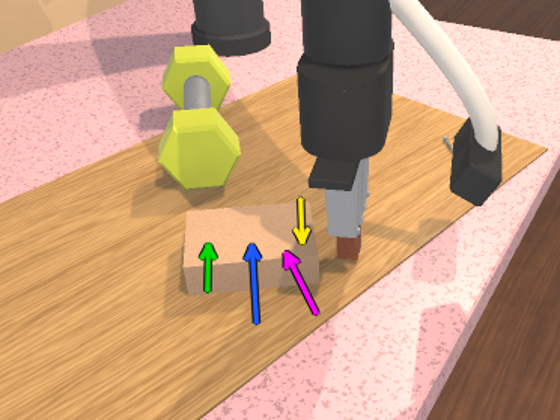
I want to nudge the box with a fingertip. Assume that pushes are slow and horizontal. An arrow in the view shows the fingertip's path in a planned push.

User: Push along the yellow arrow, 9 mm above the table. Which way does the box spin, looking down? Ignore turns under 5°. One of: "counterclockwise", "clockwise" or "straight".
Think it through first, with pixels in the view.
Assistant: The push goes from (300, 199) to (302, 241).
In the view, it goes mostly down.
The center of mass is at (251, 246). Projected to the push's height, it's at (252, 250).
The push's line passes right of the center of mass.
Pushing down, right of the center of mass, turns it clockwise.
Answer: clockwise
